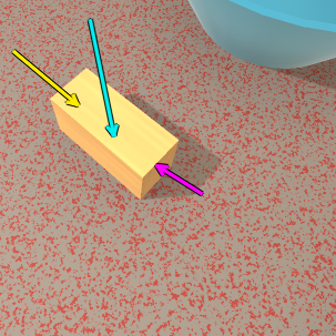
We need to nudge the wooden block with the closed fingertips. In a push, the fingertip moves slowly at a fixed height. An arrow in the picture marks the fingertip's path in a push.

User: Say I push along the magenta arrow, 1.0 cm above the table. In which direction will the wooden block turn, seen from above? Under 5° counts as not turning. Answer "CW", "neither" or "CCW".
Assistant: neither
